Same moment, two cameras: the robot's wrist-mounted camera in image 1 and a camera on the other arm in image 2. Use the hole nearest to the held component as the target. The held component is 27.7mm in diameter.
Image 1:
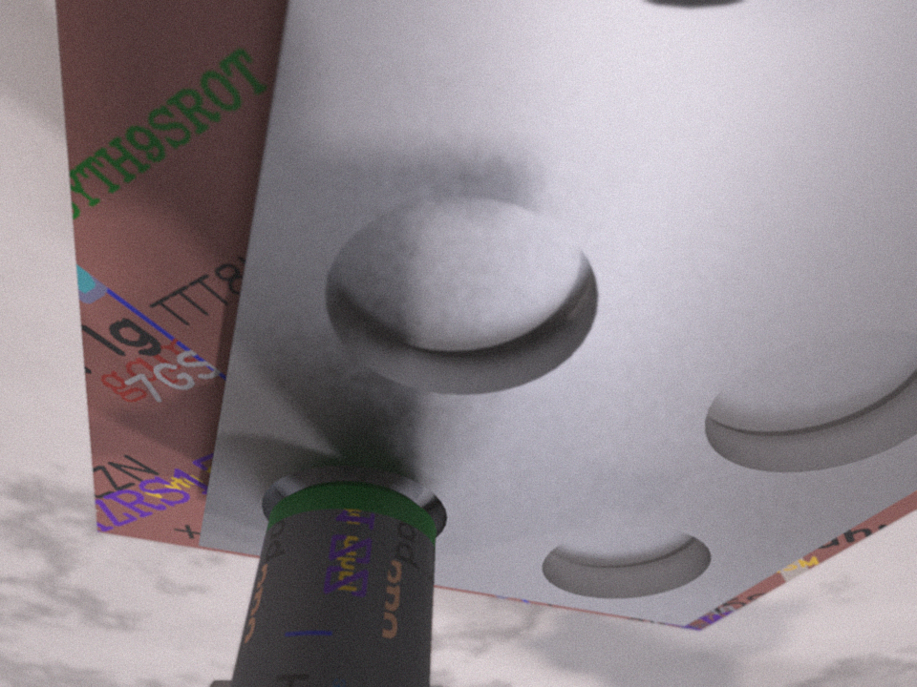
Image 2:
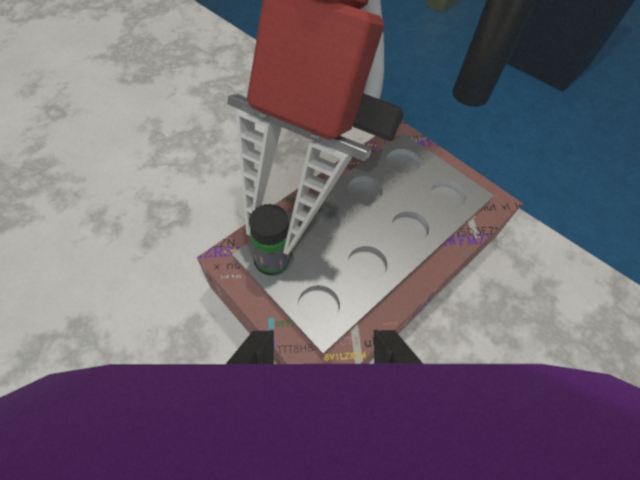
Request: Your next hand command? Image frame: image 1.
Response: It's lined up and straight, so slide it straight in.
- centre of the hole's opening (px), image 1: (355, 515)
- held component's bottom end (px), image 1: (355, 517)
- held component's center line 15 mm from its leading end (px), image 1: (343, 606)
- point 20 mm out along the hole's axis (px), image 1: (338, 638)
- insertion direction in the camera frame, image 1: [0.02, -0.73, 0.68]
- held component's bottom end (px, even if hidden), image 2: (273, 258)
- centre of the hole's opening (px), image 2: (273, 258)
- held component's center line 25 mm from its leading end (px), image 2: (271, 241)
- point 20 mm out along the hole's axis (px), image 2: (271, 244)
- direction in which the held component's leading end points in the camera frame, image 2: [-0.03, 0.53, 0.85]
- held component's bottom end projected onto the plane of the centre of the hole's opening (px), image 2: (273, 258)
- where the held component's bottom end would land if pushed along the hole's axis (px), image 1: (355, 516)
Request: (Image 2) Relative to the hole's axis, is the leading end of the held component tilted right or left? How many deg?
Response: 0°
